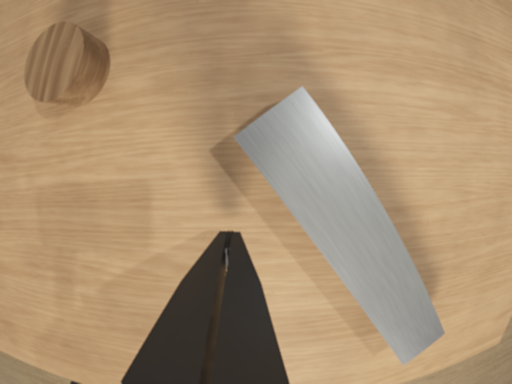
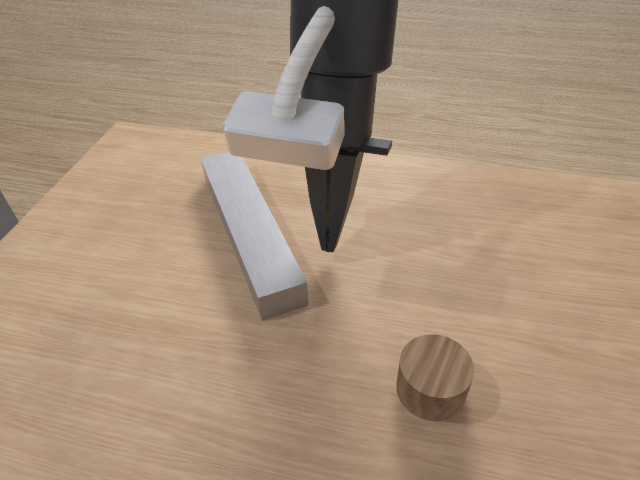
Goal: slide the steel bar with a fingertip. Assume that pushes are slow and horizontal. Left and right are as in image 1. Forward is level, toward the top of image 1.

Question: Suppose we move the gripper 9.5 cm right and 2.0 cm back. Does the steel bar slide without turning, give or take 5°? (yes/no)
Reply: yes

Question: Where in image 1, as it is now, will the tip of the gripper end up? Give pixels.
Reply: [381, 264]

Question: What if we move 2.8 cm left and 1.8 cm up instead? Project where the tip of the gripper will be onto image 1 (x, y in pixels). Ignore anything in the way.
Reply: [175, 250]

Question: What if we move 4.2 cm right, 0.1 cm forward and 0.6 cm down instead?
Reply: [302, 233]
